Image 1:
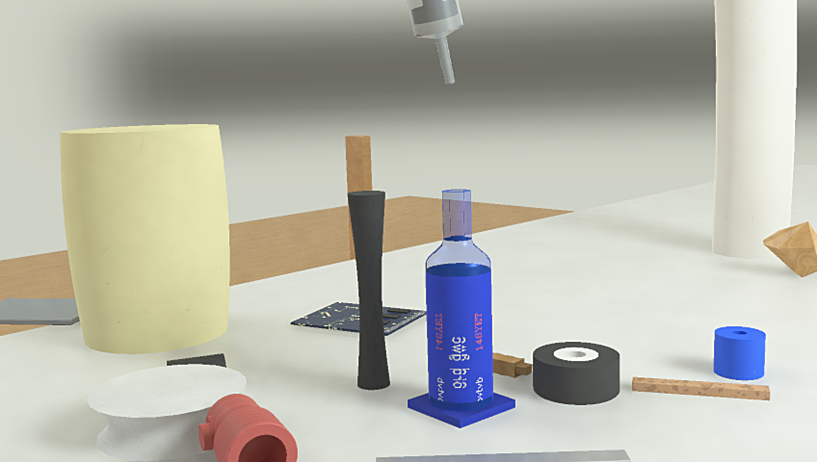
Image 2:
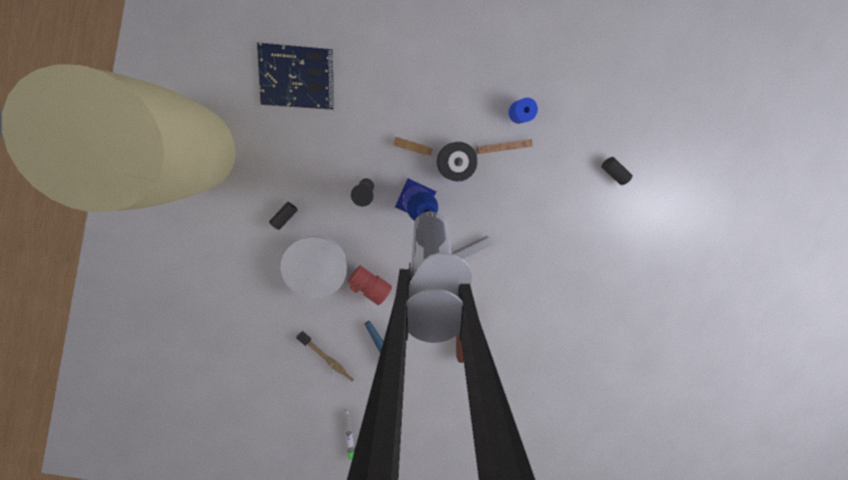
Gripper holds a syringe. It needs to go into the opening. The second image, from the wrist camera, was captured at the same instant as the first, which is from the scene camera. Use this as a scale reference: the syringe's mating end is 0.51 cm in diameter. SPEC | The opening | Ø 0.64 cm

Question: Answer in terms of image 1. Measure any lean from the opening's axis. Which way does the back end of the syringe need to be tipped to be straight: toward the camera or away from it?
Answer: The back end needs to be tipped away from the camera.
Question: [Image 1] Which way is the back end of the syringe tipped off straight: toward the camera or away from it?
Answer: The back end is tipped toward the camera.
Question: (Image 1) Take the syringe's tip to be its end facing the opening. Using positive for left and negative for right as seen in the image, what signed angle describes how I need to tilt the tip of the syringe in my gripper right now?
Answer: 11°
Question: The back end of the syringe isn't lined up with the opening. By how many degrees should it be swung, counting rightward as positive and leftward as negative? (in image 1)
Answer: +11°
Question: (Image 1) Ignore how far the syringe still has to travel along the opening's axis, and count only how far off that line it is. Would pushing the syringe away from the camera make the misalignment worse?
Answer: Yes
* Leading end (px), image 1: (450, 83)
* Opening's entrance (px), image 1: (456, 190)
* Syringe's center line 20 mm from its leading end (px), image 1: (440, 38)
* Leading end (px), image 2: (429, 213)
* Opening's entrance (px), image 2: (427, 213)
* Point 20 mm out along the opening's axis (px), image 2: (430, 217)
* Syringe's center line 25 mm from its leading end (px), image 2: (430, 228)
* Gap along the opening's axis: 46.6 mm
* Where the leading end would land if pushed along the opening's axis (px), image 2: (422, 205)
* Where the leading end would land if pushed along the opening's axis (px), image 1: (452, 188)
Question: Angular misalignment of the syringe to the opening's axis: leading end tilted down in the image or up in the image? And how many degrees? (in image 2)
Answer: 12 degrees up
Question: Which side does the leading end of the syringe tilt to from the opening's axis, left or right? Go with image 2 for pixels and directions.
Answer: Right
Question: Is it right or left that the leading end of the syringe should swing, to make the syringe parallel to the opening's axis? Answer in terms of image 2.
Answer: Left
